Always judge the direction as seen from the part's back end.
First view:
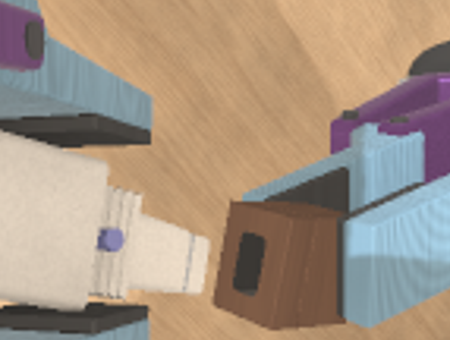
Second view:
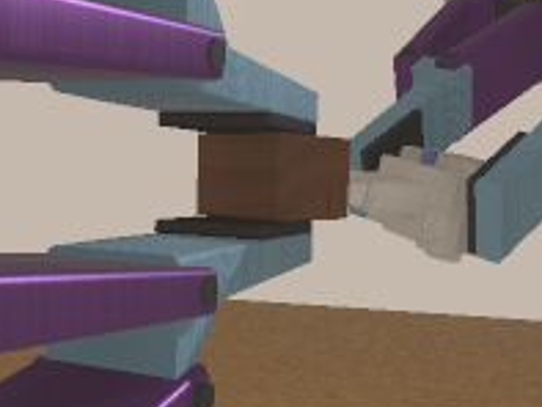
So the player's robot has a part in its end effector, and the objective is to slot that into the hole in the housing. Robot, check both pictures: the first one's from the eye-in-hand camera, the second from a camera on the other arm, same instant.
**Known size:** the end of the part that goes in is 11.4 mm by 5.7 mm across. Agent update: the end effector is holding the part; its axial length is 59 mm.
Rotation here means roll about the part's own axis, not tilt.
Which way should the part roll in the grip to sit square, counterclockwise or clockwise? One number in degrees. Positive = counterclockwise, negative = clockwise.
-0.1
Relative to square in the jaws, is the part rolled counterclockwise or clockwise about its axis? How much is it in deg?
counterclockwise, 0.1°
